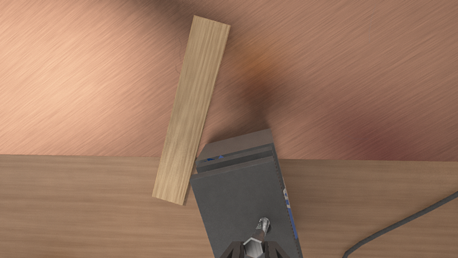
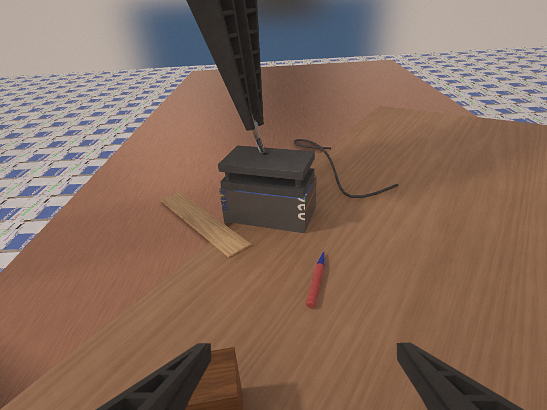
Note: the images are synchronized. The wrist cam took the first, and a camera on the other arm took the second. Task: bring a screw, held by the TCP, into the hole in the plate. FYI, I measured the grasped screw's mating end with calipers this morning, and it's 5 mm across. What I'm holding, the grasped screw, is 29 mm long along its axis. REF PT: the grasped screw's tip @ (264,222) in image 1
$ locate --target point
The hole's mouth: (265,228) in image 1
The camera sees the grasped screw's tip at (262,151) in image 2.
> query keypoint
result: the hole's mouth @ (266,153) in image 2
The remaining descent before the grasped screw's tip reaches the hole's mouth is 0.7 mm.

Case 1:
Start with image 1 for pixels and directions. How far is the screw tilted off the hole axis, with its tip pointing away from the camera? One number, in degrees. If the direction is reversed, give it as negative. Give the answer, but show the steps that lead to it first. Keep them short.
Tip at (264,222)
20 mm back along its center line: (257,239)
If it were straight, that would be at (265,247)
The difference has a component of 6.9 px nearer to the camera
At about 2.1 px/mm, that's 6.9 / 2.1 = 3.3 mm
Its back end leans asin(3.3 / 20) = 9° that way, so its tip points further from the camera
So: +9

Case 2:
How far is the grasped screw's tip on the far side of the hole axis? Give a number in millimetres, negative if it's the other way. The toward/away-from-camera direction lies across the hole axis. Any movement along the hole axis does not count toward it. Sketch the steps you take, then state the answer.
Image 1: tip at (264,222), hole at (265,228)
Image 2: tip at (262,151), hole at (266,153)
Let g be the gap along the axis, d the offset away from image 1's camera, and s the offset to the right in image 1
s ≈ -0.2 mm
In image 1 it looks -2.9 mm out along the axis: 0.52 g + 0.85 d = -2.9
In image 2 it looks 1.4 mm out along the axis: 0.92 g - 0.21 d + 0.33 s = 1.4
Solving: g = 0.7 mm, d = -3.8 mm
So: -3.8

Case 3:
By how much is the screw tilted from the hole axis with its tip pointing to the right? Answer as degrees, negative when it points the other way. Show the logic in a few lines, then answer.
Tip at (264,222)
20 mm back along its center line: (257,239)
If it were straight, that would be at (265,247)
The difference has a component of 8.1 px to the left
At about 2.37 px/mm, that's 8.1 / 2.37 = 3.4 mm
Its back end leans asin(3.4 / 20) = 10° that way, so its tip points to the right
So: +10
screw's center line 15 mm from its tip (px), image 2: (257,136)
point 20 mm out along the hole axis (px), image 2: (264,131)
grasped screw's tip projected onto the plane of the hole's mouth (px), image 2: (262,152)
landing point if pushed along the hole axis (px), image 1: (264,221)

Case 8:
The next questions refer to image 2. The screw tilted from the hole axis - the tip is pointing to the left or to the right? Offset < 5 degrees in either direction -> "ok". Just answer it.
right

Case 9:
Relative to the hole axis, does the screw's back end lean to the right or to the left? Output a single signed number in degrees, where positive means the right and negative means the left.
-13
